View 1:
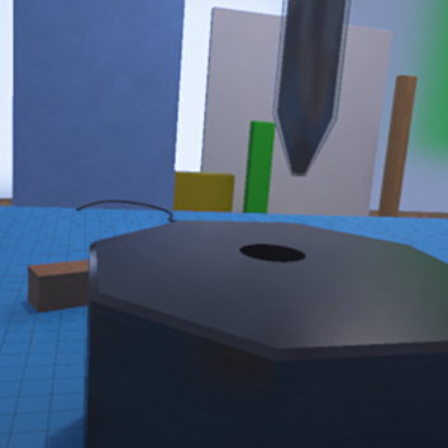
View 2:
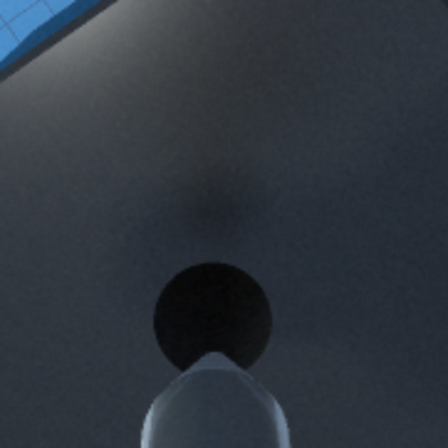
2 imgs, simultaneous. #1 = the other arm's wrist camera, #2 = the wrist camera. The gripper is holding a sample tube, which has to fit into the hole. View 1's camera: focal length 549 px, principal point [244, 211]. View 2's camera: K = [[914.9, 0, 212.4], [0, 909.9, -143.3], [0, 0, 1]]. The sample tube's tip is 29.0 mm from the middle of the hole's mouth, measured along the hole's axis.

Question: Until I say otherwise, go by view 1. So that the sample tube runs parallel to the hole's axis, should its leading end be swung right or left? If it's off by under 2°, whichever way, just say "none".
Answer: none
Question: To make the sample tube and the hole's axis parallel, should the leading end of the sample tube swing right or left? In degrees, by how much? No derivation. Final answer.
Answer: 0°
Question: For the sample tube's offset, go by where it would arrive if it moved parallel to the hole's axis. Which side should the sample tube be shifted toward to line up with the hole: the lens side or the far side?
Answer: the far side
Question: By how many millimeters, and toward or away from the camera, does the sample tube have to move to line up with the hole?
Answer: 1.9 mm away from the camera.
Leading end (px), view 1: [298, 175]
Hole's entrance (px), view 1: [272, 252]
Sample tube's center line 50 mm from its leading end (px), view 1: [314, 25]
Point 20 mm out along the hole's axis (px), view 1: [277, 198]
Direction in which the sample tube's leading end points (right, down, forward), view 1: [-0.08, 0.98, 0.19]
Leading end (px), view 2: [214, 368]
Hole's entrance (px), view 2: [212, 321]
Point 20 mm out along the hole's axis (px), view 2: [213, 376]
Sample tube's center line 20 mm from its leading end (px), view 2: [215, 441]
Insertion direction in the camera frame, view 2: [0.00, 0.00, 1.00]
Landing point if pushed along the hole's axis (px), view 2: [214, 288]
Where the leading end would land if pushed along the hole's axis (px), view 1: [289, 255]
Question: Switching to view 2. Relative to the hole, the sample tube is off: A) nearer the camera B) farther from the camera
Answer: A
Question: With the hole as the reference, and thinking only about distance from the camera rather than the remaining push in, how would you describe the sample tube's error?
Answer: Closer to the camera than the target
